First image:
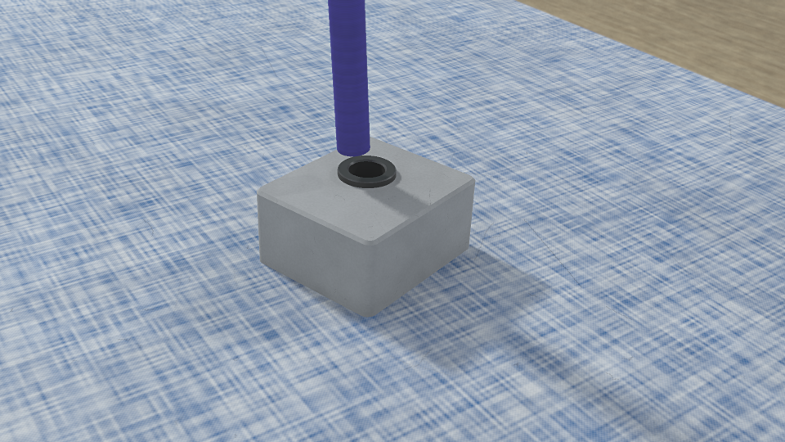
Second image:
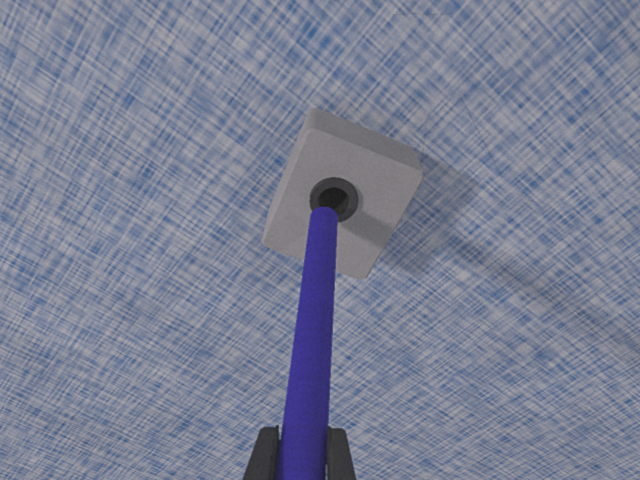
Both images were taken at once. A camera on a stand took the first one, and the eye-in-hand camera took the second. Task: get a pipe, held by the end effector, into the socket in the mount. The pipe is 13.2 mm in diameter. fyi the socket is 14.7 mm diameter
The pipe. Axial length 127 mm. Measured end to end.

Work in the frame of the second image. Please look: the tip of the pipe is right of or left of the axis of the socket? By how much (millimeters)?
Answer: 4.7 mm left

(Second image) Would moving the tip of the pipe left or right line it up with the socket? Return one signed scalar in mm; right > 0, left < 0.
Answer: 4.7

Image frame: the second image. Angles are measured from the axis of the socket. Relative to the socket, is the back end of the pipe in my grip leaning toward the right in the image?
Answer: No

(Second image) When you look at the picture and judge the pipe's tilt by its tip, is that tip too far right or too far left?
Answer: The tip is too far right.

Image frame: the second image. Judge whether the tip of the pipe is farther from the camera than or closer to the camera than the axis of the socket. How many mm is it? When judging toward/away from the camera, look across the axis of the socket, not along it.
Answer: 3.6 mm farther

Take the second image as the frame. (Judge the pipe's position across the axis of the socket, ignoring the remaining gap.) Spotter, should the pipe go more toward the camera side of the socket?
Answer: Yes

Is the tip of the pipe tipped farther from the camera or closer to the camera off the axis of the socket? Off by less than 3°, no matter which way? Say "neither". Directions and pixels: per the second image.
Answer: Closer
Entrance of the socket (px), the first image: [367, 168]
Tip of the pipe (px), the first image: [353, 148]
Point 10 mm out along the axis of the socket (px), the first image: [367, 145]
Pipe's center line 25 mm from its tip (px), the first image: [350, 90]
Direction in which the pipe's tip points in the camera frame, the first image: [0.02, 0.82, 0.57]
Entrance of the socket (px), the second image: [333, 202]
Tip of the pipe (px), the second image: [323, 218]
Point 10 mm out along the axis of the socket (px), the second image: [333, 212]
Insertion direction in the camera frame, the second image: [0.02, -0.53, 0.85]
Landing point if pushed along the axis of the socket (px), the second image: [324, 208]
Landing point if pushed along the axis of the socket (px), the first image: [353, 170]

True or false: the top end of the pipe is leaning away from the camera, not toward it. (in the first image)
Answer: False

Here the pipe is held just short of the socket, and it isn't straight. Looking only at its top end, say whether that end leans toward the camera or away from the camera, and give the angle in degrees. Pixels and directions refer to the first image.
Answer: Toward the camera, 3°
